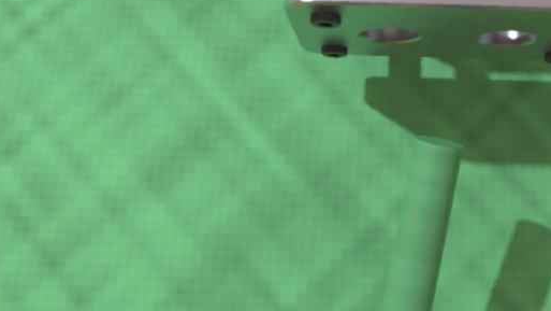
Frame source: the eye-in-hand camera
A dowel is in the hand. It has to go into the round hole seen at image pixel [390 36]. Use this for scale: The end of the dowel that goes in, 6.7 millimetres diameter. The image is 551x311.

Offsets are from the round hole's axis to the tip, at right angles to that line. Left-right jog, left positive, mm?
7.1 mm
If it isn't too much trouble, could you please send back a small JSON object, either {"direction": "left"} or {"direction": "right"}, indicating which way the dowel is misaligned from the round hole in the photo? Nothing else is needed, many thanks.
{"direction": "right"}
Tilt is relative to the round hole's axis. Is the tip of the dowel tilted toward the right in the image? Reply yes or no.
yes
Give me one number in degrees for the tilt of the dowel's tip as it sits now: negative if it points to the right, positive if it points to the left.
-10°
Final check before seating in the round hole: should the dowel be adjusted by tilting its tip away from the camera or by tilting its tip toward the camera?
It should be adjusted by tilting its tip 15° away from the camera.
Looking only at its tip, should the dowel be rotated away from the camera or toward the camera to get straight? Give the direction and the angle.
Away from the camera, 15°
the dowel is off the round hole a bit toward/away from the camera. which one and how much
toward, 2.5 mm
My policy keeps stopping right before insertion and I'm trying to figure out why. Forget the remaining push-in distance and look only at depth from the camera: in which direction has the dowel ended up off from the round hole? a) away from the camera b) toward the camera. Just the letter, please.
b
